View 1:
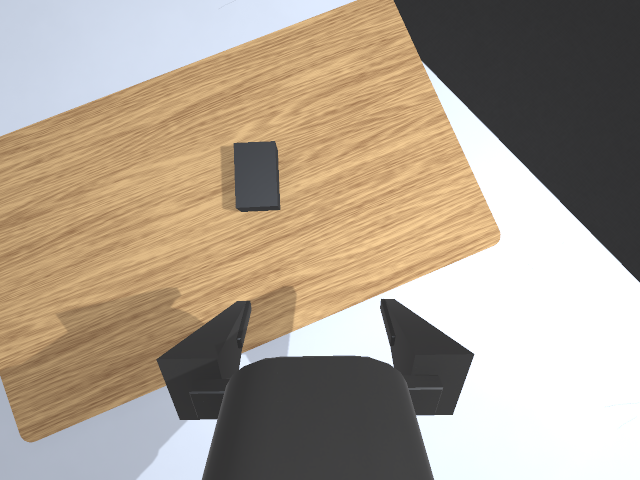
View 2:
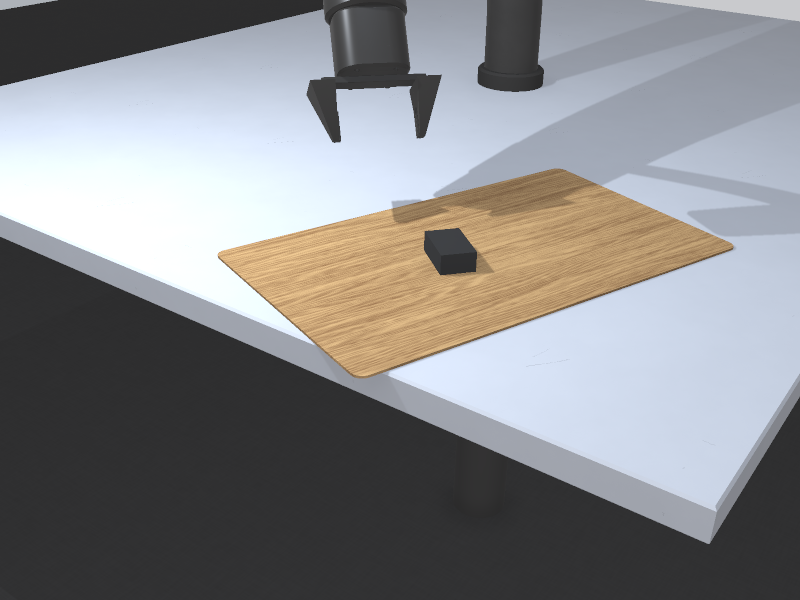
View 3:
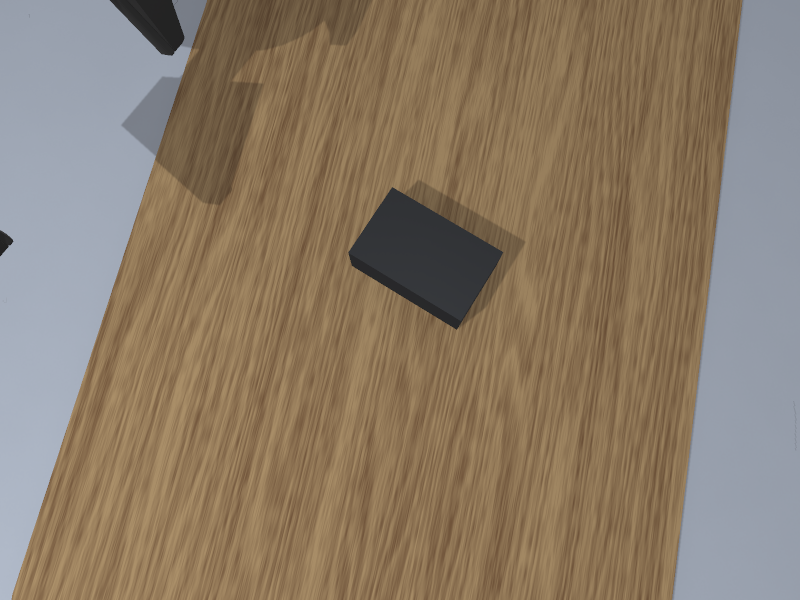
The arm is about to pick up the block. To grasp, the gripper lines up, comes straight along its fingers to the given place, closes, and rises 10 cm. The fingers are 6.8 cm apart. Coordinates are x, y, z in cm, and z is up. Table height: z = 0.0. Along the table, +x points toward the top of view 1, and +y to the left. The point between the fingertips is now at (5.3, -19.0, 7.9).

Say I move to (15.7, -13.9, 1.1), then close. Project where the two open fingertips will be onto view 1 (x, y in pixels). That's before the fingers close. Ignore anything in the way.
(204, 156) and (293, 155)

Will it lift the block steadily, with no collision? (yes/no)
yes
